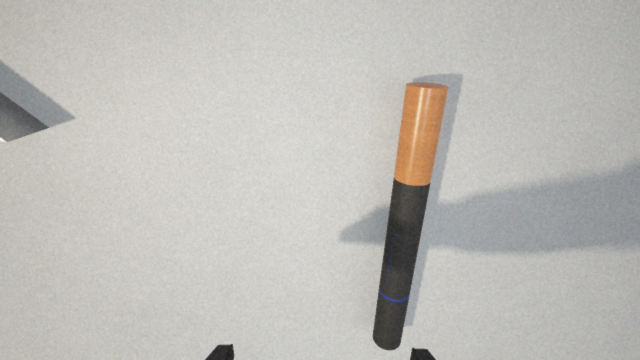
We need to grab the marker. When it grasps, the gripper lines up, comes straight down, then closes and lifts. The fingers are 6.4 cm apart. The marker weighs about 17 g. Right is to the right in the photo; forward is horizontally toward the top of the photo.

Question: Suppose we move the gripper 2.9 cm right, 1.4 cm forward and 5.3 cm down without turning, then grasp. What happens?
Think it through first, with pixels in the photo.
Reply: Open fingertips: (316, 236) and (447, 238)
Their height above the table: 0.7 cm
Way in: clear.
The fingers overlap it by 0.9 cm from their tips.
Width at the pads: 1.6 cm
Once gripped, the pads press on it head-on.
Weight: about 17 g
Center of mass: (403, 234), 0.3 cm horizontally from the middle of where it's gripped
The pads can hold that.
Answer: It's held firmly, and lifts cleanly.

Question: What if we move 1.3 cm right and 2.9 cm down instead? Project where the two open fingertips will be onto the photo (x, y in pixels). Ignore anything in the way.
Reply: (280, 292) and (426, 295)

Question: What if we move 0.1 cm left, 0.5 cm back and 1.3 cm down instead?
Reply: (240, 328) and (398, 331)
